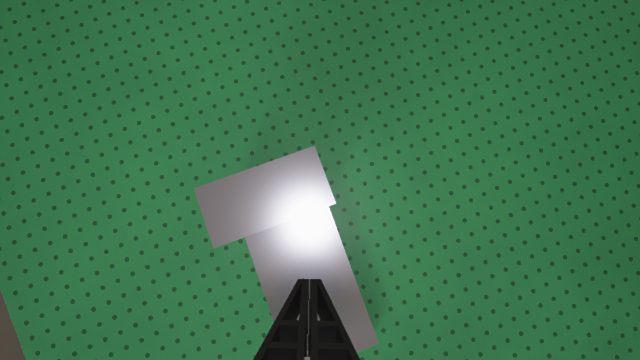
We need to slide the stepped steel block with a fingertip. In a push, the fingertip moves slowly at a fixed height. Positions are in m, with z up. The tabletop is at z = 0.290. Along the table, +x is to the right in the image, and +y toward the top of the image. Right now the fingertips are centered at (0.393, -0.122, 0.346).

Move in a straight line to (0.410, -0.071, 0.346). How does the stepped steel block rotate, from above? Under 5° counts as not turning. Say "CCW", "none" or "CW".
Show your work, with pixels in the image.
The push goes from (309, 292) to (348, 169).
In the image, it goes mostly up.
The center of mass is at (290, 236). Projected to the push's height, it's at (285, 243).
The push's line passes right of the center of mass.
Pushing up, right of the center of mass, turns it counterclockwise.
Answer: CCW

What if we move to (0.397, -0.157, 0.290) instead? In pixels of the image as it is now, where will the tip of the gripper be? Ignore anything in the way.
(315, 329)
